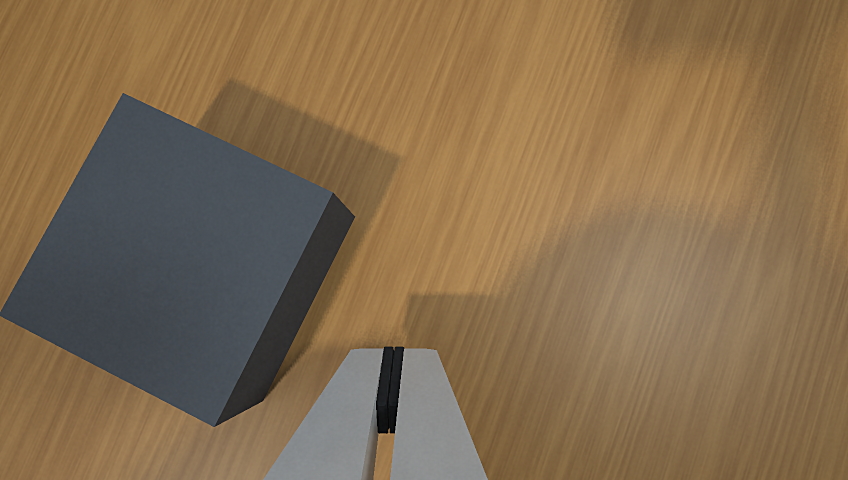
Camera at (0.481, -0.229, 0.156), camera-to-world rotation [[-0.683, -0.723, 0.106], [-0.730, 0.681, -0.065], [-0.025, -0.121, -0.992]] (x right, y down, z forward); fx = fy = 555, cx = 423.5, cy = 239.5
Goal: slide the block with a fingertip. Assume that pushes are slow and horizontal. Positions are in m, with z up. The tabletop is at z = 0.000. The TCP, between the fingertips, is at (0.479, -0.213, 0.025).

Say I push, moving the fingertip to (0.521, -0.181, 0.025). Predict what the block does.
It slides, and turns clockwise by about 35° (seen from above).

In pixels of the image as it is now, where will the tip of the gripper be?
(172, 322)

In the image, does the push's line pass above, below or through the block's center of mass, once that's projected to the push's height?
Below it

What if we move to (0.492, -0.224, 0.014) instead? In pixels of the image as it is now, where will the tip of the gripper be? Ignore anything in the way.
(391, 287)

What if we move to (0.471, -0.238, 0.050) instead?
(508, 313)

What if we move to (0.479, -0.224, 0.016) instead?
(428, 327)

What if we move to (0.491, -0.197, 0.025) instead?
(306, 367)
